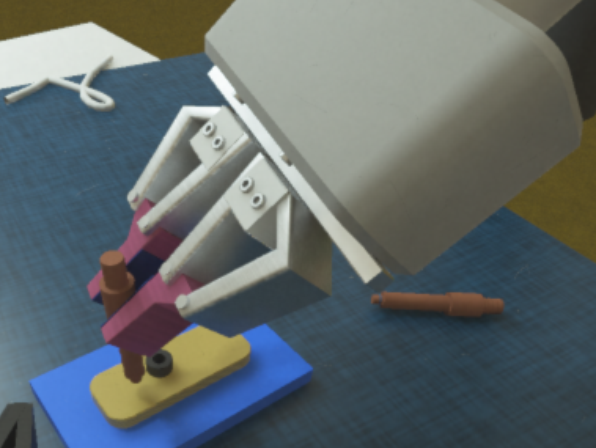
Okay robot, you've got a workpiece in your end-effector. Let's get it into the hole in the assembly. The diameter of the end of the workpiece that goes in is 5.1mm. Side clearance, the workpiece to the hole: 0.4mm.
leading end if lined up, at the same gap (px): x=159, y=358

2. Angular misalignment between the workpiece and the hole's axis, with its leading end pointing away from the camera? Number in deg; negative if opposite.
1

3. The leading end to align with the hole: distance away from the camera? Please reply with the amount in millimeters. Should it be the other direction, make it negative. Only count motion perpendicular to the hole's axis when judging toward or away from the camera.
11

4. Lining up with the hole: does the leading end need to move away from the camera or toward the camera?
away
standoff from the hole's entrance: 0 mm
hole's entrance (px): x=159, y=358
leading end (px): x=136, y=379
